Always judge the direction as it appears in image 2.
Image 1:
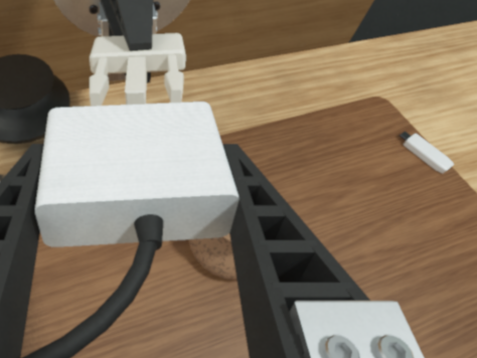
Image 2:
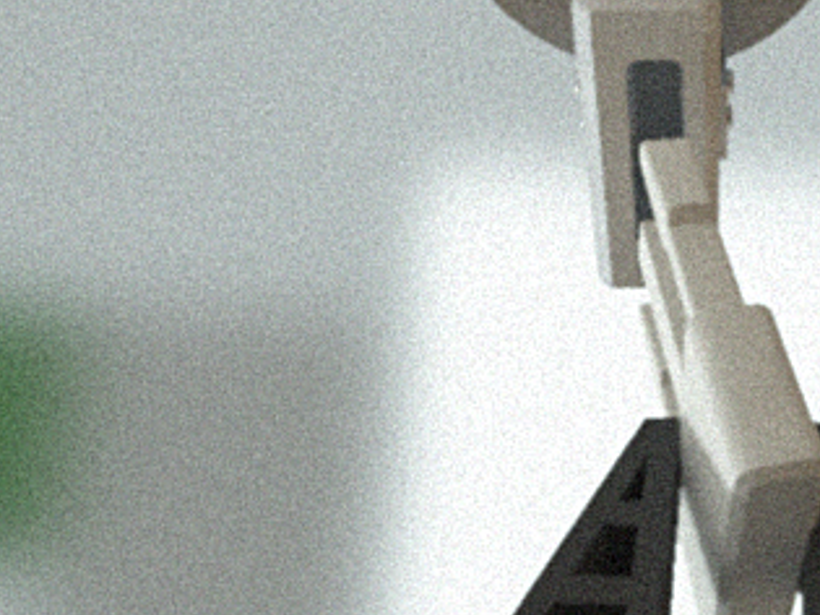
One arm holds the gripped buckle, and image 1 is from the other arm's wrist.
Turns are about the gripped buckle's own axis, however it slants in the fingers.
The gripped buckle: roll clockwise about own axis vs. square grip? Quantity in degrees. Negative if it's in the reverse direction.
4
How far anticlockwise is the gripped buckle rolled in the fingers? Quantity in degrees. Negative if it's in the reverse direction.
-4
